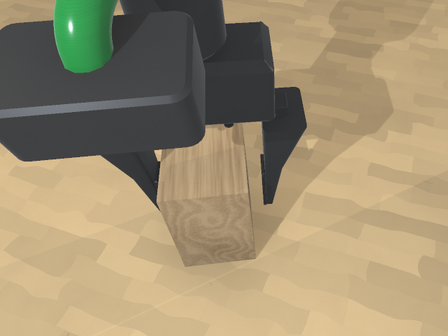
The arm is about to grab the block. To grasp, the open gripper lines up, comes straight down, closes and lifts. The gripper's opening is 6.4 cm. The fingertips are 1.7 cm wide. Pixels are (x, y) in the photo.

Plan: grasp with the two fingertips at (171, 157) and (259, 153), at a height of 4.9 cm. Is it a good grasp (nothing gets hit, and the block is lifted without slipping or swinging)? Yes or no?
Yes
